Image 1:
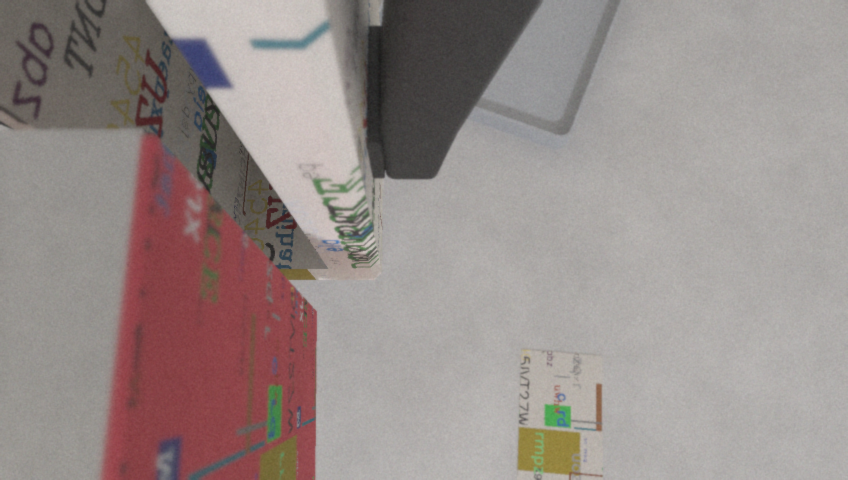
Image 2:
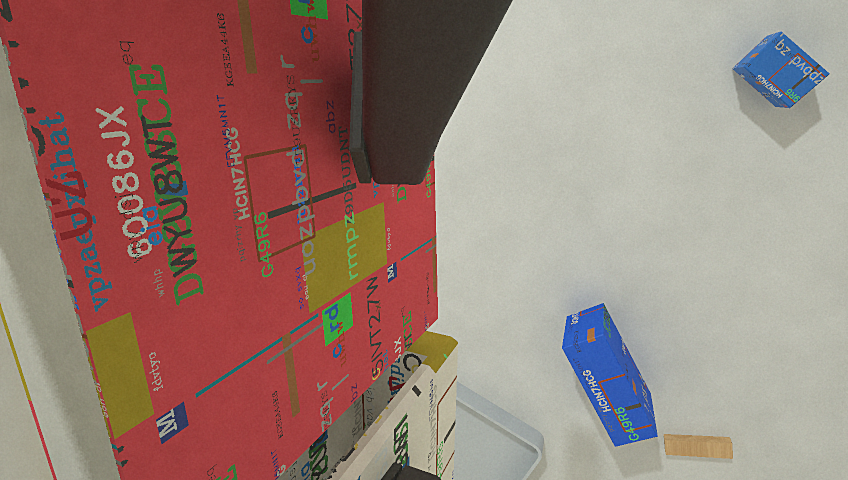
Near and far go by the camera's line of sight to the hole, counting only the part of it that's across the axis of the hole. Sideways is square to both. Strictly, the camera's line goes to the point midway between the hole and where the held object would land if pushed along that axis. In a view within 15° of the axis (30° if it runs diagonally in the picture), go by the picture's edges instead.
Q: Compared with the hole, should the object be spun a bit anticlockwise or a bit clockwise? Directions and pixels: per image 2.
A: anticlockwise

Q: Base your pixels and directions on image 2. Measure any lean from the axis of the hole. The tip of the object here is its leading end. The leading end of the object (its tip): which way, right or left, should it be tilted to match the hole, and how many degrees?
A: Left, 2°

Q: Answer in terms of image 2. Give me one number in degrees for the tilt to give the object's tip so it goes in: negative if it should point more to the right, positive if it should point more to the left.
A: +2°

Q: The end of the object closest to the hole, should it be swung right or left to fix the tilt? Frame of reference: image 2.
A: It should be swung left.

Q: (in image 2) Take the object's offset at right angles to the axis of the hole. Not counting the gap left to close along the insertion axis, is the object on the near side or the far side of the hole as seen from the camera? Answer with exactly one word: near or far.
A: far

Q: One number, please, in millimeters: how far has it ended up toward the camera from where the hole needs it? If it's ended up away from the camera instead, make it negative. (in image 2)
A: -4.2 mm

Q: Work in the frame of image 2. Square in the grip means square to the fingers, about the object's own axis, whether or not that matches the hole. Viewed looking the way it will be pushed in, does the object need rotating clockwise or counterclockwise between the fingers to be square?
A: counterclockwise

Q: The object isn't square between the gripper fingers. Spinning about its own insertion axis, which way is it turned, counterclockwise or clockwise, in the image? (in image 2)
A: clockwise

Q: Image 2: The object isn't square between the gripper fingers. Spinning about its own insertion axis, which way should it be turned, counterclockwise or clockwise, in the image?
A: counterclockwise

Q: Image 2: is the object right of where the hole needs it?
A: yes

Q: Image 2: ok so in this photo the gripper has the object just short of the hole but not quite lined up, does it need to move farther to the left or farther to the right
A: farther to the left
